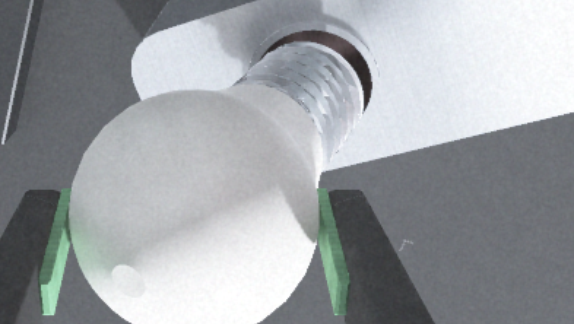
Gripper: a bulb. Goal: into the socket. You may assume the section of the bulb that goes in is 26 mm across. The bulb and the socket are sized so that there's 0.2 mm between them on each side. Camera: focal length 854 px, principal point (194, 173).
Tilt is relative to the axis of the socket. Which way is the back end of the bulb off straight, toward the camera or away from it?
Away from the camera, by 3°.
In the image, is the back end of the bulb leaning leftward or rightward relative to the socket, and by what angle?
Leftward, 17°
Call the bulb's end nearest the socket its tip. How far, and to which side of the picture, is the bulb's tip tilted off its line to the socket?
17° to the right
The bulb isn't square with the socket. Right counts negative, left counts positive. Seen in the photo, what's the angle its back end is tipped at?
17°
